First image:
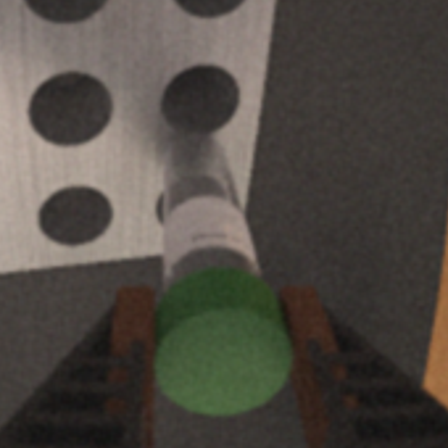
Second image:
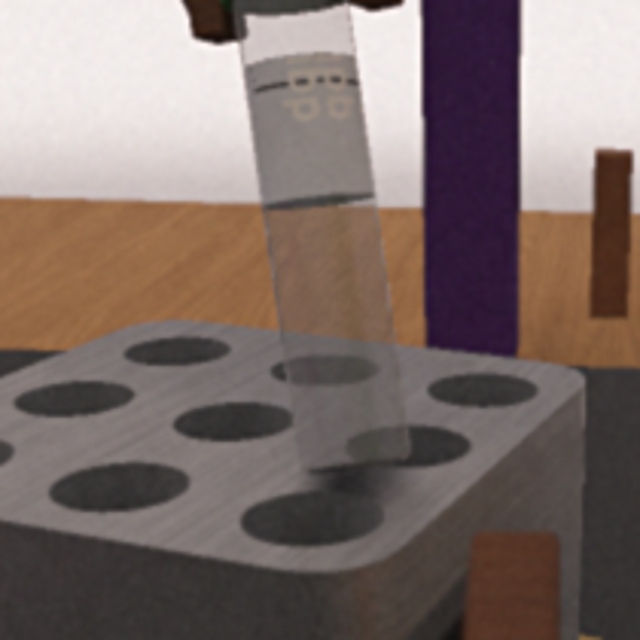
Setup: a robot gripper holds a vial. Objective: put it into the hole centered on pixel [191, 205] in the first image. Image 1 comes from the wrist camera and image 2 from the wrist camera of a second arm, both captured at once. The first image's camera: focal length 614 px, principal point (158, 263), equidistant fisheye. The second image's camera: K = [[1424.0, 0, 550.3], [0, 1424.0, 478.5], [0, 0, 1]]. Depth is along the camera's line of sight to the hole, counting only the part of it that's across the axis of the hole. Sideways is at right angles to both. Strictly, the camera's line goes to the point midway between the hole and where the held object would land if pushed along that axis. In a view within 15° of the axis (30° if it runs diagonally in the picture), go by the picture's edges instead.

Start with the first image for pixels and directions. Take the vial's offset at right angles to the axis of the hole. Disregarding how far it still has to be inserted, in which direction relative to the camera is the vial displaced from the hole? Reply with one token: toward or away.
toward

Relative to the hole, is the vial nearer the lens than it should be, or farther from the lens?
Nearer

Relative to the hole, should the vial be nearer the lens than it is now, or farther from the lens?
Farther

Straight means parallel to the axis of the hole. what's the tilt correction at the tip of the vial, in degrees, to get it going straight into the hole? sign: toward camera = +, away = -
+16°

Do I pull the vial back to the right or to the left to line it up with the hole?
left

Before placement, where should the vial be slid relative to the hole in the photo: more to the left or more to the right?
It should be slid more to the left.

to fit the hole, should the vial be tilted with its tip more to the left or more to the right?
left
